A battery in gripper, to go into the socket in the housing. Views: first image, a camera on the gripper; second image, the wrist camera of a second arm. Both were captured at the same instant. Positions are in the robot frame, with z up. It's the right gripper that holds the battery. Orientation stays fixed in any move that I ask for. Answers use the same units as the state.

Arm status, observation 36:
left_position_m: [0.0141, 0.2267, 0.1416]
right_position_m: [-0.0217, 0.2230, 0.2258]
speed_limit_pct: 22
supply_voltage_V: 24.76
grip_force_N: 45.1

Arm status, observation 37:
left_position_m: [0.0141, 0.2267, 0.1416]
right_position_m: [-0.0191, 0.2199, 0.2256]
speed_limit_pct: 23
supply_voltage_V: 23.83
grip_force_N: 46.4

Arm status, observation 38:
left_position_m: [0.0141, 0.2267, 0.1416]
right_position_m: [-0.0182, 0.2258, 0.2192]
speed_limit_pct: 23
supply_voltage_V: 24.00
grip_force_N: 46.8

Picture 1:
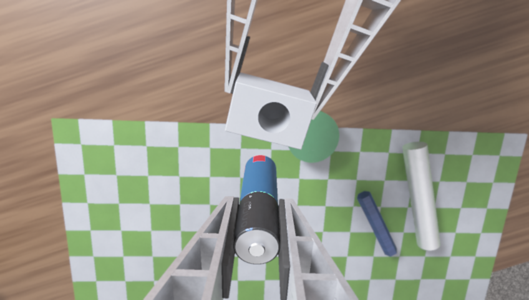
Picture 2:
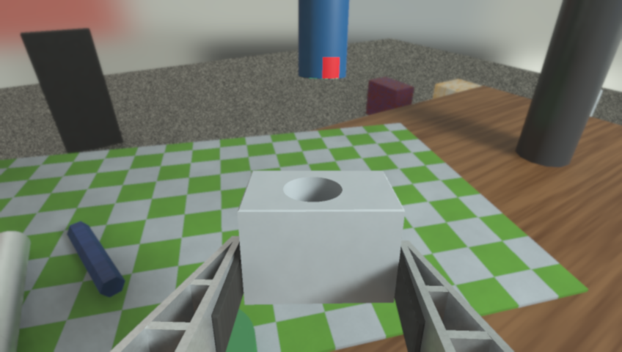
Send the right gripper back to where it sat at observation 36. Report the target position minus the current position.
[-0.0035, -0.0028, 0.0066]

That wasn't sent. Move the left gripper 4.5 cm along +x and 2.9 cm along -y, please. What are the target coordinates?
[0.0591, 0.1977, 0.1416]
